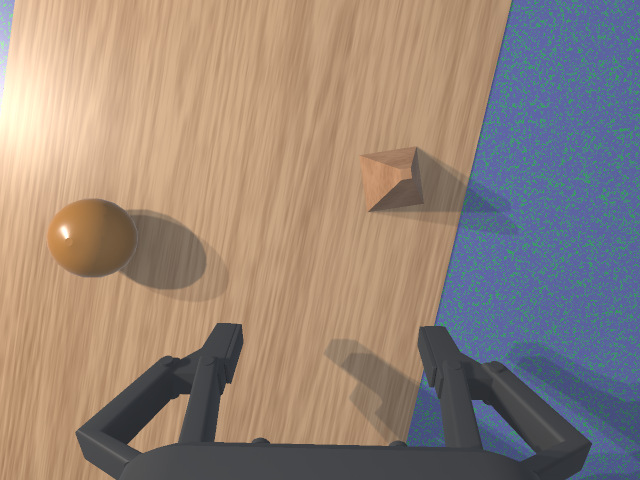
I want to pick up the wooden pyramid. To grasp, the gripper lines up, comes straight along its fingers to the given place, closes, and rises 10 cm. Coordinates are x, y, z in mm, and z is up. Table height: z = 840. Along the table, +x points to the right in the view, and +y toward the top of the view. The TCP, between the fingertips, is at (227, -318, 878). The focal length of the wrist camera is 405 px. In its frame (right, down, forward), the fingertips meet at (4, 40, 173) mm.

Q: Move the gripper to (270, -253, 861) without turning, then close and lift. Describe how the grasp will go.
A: It's held firmly, and lifts cleanly.

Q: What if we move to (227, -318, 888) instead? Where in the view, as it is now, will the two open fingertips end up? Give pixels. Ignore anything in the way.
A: (237, 340) and (423, 343)

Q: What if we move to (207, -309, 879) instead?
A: (194, 312) and (370, 315)

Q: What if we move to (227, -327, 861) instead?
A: (250, 338) and (410, 341)

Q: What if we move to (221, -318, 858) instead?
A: (239, 319) and (396, 321)
